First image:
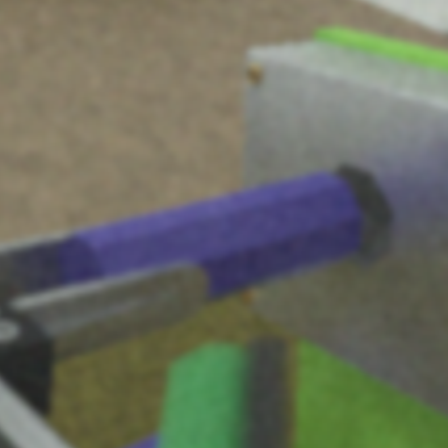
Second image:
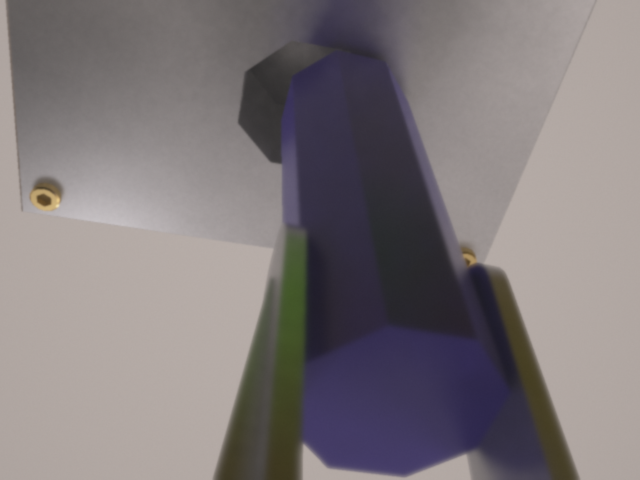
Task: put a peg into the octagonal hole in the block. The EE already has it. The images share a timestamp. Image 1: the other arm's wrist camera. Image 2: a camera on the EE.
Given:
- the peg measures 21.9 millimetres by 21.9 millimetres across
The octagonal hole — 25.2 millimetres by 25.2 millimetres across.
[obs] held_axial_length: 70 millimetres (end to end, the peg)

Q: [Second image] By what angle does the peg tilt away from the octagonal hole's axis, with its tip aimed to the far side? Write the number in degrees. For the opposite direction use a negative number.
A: +1

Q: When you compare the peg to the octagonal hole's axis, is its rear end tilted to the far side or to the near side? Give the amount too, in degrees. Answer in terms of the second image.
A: 1° to the near side

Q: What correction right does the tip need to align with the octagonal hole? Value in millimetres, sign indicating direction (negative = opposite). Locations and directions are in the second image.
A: -6.8

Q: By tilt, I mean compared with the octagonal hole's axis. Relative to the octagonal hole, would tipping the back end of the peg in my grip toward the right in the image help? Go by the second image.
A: No

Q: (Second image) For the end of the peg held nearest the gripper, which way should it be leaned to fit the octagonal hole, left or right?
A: left

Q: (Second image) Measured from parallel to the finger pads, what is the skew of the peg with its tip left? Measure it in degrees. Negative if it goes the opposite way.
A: +2

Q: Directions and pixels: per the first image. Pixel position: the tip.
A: [331, 216]

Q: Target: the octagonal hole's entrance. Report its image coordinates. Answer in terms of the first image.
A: [355, 216]

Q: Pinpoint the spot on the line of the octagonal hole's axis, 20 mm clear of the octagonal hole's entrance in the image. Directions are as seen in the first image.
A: [295, 232]

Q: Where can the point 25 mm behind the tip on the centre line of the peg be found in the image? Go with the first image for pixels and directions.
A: [252, 239]

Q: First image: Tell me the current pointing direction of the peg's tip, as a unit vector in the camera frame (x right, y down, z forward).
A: [0.78, -0.17, 0.61]

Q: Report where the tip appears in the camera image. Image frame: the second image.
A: [344, 111]

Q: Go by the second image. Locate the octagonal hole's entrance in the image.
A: [307, 109]

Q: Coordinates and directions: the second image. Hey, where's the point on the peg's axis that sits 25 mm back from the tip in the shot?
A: [357, 181]

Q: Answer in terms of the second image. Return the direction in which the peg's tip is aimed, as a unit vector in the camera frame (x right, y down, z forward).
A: [-0.05, -0.59, 0.81]

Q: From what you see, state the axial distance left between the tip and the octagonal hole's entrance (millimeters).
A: 1.8

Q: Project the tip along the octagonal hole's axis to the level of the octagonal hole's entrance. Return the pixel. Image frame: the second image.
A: [344, 106]

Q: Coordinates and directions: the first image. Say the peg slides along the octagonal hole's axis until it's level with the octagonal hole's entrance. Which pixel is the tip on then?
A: [336, 215]
